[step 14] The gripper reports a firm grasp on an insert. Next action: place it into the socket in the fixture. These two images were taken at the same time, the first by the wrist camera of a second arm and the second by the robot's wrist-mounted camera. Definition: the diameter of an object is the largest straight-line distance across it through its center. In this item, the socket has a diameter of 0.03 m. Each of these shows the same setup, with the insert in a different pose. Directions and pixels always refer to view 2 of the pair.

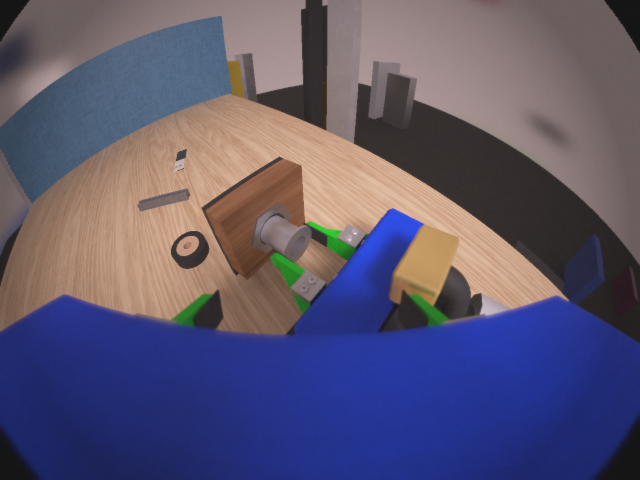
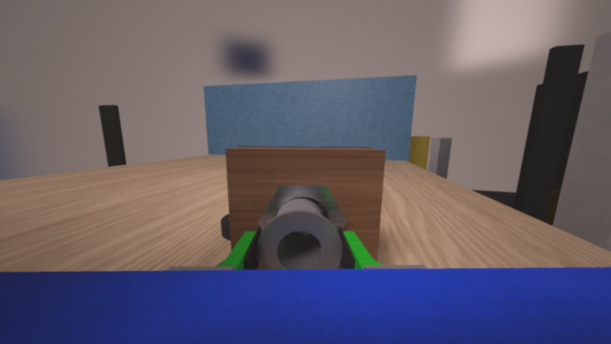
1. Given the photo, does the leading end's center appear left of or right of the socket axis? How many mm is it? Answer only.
1.6 mm left
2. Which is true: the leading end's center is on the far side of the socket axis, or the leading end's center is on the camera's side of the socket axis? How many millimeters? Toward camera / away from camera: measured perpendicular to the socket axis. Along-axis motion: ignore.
1.5 mm to the camera's side
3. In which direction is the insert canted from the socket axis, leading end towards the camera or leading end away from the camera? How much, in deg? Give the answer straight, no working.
1° towards

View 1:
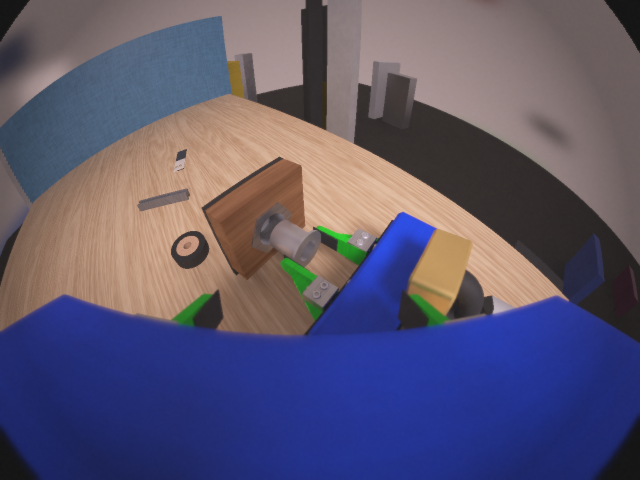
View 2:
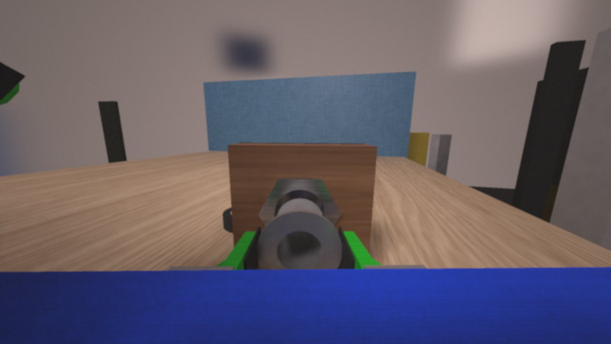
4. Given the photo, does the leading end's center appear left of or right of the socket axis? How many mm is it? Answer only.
0.0 mm
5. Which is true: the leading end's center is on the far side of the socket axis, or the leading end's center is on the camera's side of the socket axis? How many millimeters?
0.0 mm
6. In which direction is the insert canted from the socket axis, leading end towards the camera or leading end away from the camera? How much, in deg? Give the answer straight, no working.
0°
